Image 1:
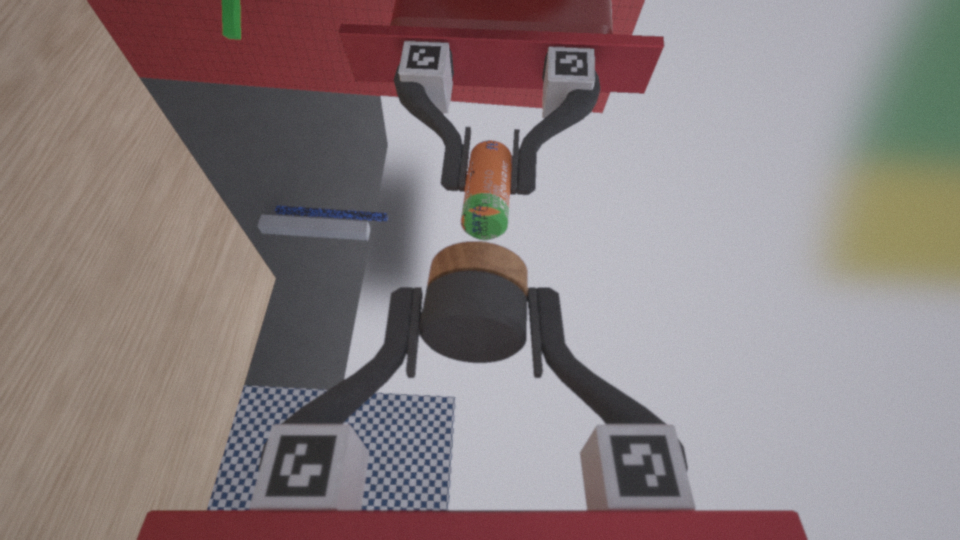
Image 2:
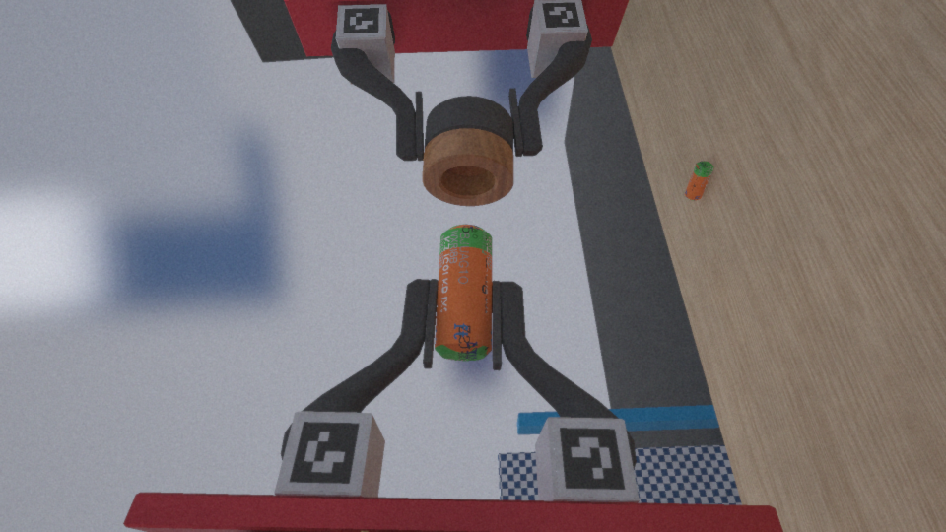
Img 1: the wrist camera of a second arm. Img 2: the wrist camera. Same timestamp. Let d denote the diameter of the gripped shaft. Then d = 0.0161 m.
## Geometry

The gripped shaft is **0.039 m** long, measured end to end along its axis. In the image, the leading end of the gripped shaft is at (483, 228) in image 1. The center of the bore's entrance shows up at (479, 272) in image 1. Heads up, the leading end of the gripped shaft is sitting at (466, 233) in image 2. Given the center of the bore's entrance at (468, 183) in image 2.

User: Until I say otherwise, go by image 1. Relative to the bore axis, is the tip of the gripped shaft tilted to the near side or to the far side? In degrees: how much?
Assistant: 0 deg
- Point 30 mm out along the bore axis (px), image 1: (486, 203)
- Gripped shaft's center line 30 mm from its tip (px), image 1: (489, 169)
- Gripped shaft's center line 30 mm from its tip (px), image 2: (463, 327)
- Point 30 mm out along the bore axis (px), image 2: (465, 268)
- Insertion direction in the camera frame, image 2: [0.02, -0.93, 0.38]
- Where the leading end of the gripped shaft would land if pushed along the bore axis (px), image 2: (468, 183)
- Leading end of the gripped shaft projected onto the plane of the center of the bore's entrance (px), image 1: (479, 272)

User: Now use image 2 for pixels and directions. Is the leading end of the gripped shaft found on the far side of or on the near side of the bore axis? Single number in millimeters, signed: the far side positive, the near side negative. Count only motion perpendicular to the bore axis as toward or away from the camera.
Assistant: 0.0
